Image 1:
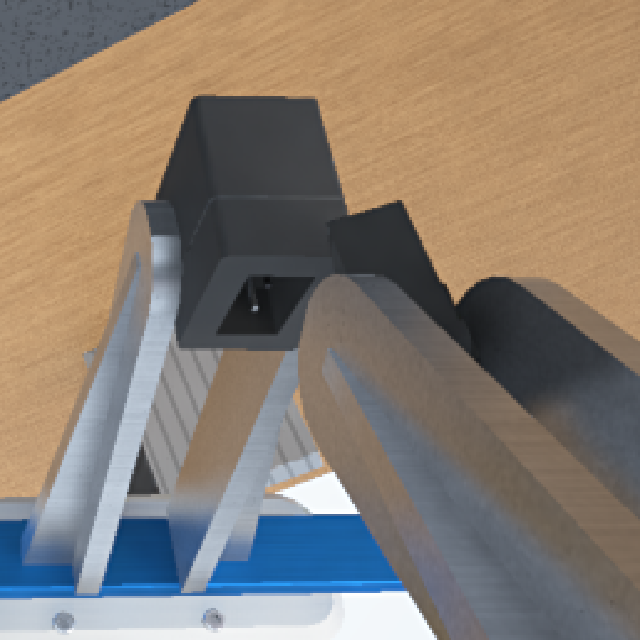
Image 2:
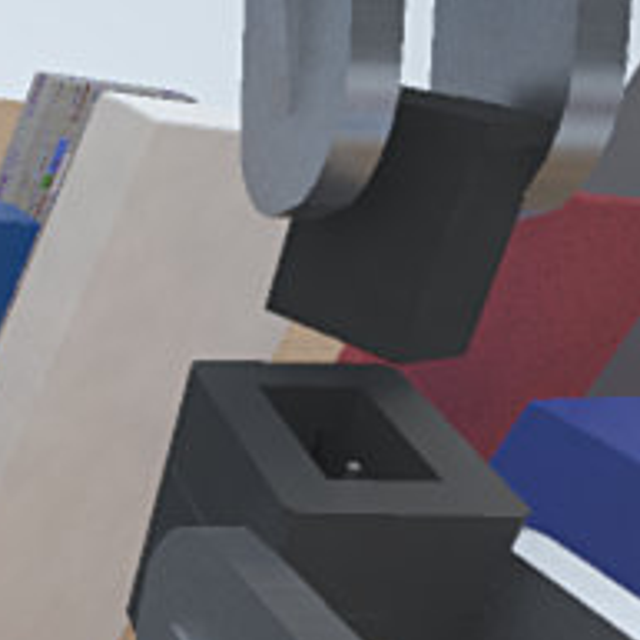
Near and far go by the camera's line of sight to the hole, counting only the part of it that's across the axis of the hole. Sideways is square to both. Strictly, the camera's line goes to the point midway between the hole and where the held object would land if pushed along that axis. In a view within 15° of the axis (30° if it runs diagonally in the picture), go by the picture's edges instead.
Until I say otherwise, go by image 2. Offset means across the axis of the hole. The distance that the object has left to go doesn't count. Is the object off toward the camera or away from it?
away
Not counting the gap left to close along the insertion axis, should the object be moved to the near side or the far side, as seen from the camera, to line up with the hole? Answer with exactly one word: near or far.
near
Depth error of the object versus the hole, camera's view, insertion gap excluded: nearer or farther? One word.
farther
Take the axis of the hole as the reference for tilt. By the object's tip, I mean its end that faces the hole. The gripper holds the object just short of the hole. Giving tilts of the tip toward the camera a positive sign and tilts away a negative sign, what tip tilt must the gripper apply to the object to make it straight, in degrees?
-7°
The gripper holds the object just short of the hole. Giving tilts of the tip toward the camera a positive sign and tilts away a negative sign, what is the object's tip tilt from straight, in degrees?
+7°
